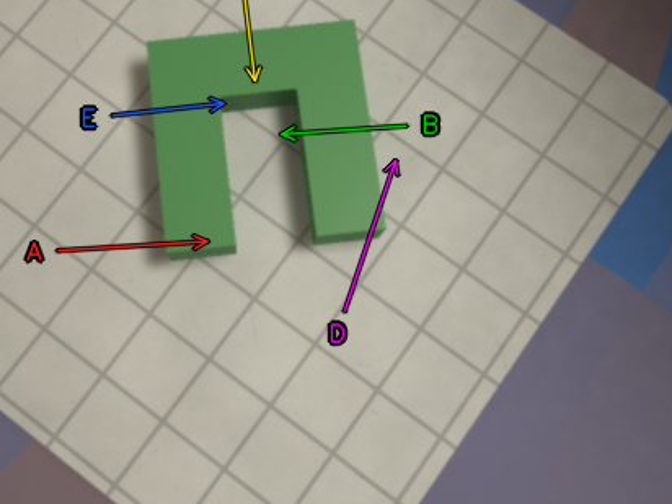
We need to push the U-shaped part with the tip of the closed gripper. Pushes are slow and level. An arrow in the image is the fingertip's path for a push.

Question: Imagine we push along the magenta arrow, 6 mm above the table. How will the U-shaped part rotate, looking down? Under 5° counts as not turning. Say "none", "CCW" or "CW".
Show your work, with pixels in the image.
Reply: The push goes from (344, 311) to (395, 160).
In the image, it goes mostly up.
The center of mass is at (261, 129).
The push's line passes right of the center of mass.
Pushing up, right of the center of mass, turns it counterclockwise.
Answer: CCW
